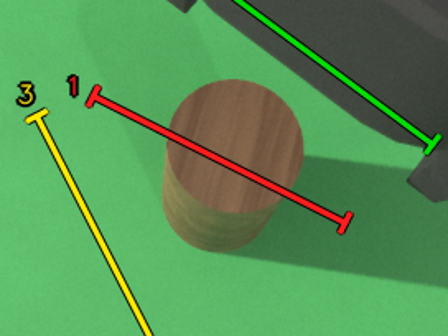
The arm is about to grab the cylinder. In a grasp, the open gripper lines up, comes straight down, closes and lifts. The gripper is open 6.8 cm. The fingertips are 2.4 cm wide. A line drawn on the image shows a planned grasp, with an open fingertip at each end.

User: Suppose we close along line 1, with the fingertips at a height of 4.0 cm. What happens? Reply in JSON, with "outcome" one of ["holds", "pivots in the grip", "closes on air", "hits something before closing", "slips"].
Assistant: {"outcome": "holds"}
